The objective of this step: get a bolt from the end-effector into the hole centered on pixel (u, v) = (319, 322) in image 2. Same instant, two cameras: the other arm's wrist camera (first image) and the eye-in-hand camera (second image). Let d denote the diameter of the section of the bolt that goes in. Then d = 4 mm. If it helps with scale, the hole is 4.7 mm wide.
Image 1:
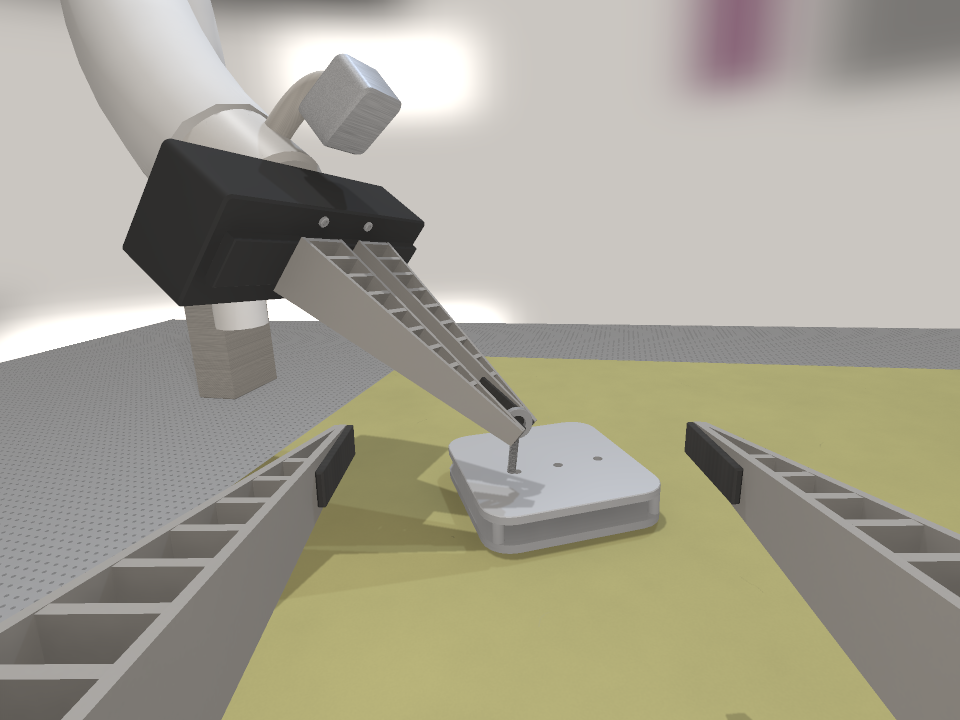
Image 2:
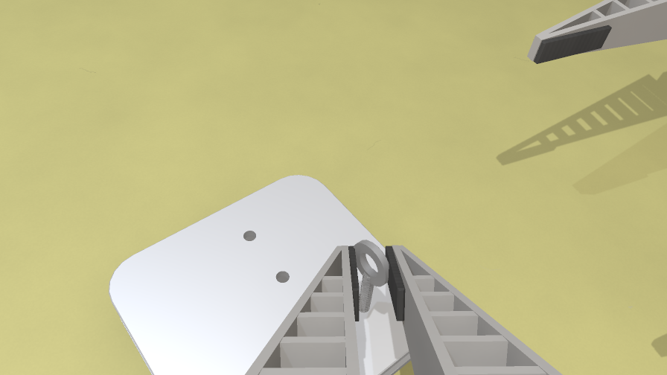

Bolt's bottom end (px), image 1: (511, 471)
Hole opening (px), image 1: (516, 471)
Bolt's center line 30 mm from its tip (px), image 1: (517, 409)
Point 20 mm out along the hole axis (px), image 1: (515, 432)
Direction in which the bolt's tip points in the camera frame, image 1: [-0.08, 0.96, 0.28]
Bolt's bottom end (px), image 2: (363, 307)
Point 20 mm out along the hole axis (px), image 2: (323, 294)
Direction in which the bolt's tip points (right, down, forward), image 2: [-0.06, 0.72, 0.69]
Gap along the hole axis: 7 mm
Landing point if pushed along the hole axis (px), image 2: (360, 317)
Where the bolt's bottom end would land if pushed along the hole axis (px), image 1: (511, 485)
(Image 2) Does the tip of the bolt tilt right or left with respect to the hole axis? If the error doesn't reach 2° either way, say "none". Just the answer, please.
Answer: Right
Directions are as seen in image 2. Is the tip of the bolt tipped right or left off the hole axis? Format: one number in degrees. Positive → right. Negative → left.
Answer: 2.9
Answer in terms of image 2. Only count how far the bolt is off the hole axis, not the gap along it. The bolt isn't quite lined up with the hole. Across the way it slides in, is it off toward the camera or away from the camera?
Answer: away
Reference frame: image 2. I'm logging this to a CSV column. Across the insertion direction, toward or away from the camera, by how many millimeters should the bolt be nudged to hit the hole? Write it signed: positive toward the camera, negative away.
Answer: 6
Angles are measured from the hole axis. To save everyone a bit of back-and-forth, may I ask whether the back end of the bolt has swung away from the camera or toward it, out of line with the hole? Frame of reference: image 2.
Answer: Away
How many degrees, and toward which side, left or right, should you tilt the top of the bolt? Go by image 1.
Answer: 6.7 degrees, left
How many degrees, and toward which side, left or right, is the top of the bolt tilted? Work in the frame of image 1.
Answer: 6.7 degrees, right
